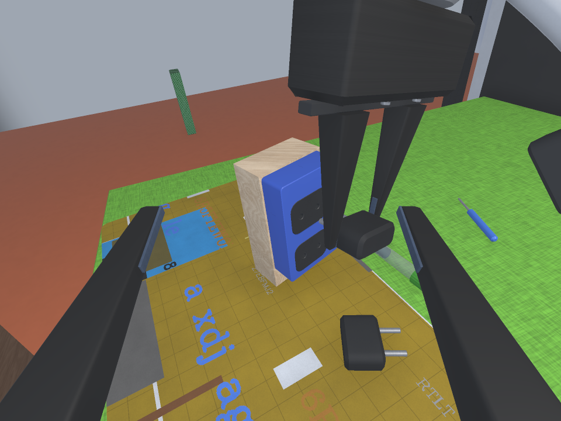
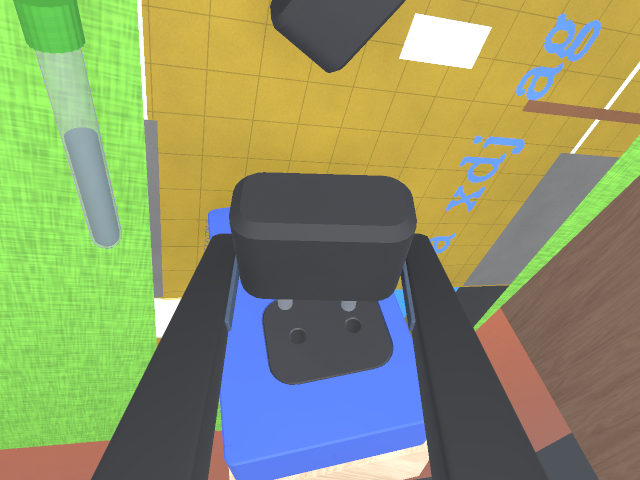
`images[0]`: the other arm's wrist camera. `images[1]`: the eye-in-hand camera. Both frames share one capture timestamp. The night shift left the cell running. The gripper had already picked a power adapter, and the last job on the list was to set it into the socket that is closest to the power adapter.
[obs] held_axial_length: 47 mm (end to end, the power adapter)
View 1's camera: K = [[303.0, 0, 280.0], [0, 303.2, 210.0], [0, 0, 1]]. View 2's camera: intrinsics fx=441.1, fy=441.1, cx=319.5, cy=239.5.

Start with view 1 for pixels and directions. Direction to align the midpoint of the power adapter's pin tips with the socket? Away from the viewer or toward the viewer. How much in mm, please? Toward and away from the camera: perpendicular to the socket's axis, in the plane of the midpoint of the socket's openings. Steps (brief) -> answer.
View 1: tip at (328, 217), socket at (309, 211)
View 2: tip at (316, 305), socket at (325, 330)
Let g be the gap along the axis, d the offset away from view 1's camera, and s the offset downward in view 1
s ≈ -3.2 mm
In view 1 it looks 15.6 mm out along the axis: 0.81 g + 0.58 d = 15.6
In view 2 it looks -2.9 mm across the axis (right is positive): -0.84 d + 0.54 s = -2.9
Solving: g = 18.3 mm, d = 1.4 mm
Answer: 1.4 mm toward
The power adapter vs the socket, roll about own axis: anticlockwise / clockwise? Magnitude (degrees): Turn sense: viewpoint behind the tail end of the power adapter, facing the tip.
12° clockwise
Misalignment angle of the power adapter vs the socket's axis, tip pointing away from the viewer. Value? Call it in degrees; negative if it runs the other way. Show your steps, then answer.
If it were straight, the power adapter would be seen about 58° from end-on
It's seen about 54° from end-on
Its tail end leans 58 - 54 = 4° toward the viewer, so its tip points away from the viewer
Answer: +4
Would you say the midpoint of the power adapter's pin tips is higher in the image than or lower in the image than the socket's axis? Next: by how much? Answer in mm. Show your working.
Tip at (328, 217), socket at (309, 211)
Gap along the axis ≈ 18.2 mm
Pushed straight in, it lands at (312, 208)
Its miss has a component of 3.8 px toward the top of the picture
Scale that way ≈ 1.2 px/mm
Offset = 3.8 / 1.2 = 3.2 mm
Answer: 3.2 mm higher
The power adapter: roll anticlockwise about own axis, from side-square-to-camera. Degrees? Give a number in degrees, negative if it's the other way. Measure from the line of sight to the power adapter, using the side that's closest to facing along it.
+33
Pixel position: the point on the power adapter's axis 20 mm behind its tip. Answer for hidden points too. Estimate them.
(348, 226)
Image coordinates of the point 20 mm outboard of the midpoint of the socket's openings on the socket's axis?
(327, 221)
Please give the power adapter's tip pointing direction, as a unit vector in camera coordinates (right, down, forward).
[-0.62, -0.34, 0.70]
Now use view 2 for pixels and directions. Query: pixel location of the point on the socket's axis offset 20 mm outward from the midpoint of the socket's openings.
(326, 296)
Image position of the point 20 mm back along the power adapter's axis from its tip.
(319, 267)
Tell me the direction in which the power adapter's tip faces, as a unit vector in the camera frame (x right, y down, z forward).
[-0.04, 0.61, 0.79]
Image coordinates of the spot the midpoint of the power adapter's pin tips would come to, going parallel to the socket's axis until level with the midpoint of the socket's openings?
(317, 335)
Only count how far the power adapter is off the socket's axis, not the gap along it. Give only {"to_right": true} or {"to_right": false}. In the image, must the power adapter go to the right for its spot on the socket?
{"to_right": true}
